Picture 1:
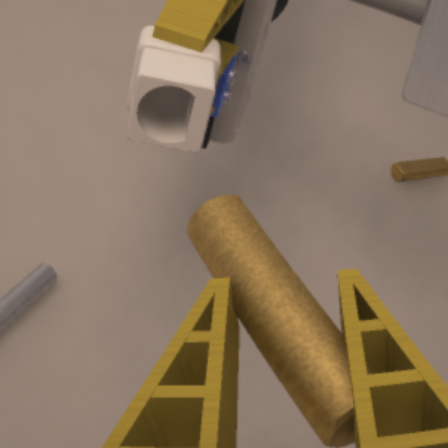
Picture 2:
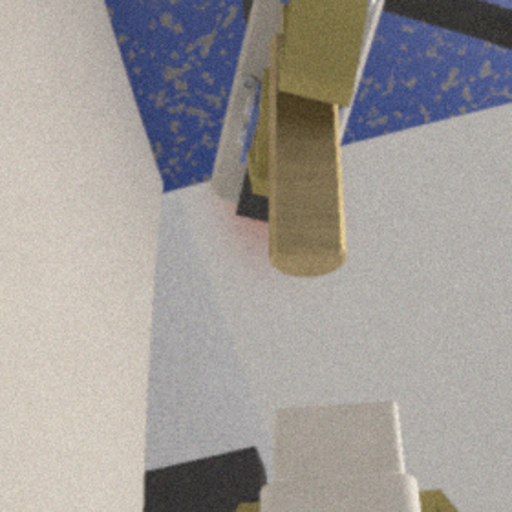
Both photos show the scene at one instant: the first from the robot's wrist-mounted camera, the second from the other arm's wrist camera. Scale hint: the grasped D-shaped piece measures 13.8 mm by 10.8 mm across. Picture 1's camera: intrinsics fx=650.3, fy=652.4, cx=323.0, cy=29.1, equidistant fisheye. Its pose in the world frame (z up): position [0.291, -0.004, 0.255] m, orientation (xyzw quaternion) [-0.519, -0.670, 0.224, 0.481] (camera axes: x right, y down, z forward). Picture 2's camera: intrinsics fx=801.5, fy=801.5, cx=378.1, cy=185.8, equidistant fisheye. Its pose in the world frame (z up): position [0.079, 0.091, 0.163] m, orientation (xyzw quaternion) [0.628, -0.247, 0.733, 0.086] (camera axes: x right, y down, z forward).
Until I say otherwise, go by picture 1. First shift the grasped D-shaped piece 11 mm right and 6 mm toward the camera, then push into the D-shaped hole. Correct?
Not yet. That move goes the wrong way. Tilt the grasped D-shaped piece's back end 23° left and 4° toward the camera, pivoting on its tip. Twist it 9° clockwise, as seen from its back end. Shift the grasped D-shaped piece 11 mm left and 6 mm toward the camera. Then slide it straight in.
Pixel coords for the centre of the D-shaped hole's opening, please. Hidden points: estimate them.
(169, 115)
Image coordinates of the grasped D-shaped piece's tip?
(217, 219)
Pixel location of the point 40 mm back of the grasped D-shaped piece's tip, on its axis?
(322, 369)
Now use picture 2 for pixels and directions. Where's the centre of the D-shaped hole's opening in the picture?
(339, 440)
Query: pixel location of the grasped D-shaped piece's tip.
(308, 262)
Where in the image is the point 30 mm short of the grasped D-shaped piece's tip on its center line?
(304, 126)
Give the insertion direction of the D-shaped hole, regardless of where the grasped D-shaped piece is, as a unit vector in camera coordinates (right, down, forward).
[0.07, 0.56, -0.83]
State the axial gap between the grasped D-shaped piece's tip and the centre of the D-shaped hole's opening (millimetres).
31 mm
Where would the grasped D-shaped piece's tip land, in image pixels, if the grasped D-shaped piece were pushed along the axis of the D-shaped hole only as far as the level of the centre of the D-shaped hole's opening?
(308, 394)
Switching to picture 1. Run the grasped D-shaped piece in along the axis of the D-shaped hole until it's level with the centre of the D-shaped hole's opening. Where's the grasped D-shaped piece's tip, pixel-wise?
(214, 137)
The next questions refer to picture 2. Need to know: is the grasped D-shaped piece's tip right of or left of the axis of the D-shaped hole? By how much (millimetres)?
left, 5 mm
